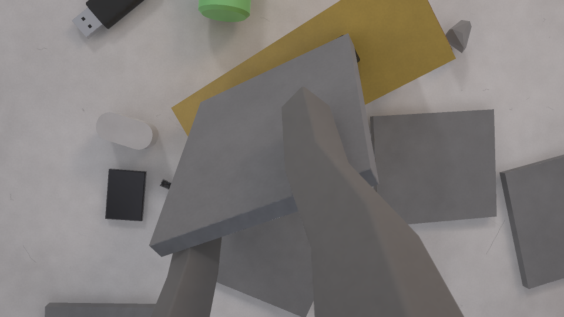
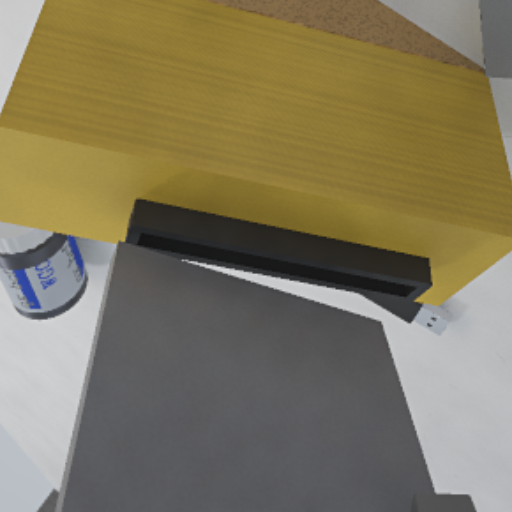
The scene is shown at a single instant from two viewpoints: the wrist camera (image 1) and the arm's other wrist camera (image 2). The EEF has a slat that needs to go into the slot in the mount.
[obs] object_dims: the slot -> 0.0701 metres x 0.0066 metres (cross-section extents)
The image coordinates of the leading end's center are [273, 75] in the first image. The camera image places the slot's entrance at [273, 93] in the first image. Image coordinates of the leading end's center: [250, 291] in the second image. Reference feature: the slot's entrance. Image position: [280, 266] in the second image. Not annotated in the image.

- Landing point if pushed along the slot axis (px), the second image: [251, 273]
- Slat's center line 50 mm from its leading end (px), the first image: [263, 150]
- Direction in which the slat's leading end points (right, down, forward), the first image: [0.05, -0.63, 0.77]
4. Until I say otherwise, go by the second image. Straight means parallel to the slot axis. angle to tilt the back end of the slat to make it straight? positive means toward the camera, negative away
-25.4°
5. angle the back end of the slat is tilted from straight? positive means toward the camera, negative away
+25.4°
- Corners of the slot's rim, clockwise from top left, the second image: [141, 232], [417, 287], [405, 297], [136, 245]
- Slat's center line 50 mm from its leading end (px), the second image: [264, 484]
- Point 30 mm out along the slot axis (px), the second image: [275, 396]
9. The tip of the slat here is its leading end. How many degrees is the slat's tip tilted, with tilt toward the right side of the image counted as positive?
-6.0°
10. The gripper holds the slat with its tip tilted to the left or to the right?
The tip is tilted to the left.
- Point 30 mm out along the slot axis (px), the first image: [246, 105]
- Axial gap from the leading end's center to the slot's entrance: 5 mm
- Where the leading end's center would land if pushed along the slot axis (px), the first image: [276, 74]
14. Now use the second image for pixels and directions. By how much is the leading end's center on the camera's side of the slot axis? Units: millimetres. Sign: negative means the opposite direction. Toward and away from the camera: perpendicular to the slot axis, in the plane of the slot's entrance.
-4
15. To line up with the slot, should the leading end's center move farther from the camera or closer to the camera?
Closer
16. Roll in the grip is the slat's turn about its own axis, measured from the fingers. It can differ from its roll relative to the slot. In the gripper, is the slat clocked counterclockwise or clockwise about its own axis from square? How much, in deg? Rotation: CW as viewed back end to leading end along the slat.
Clockwise, 21.1°
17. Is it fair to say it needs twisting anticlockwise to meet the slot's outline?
Yes
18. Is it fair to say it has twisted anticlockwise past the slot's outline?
No
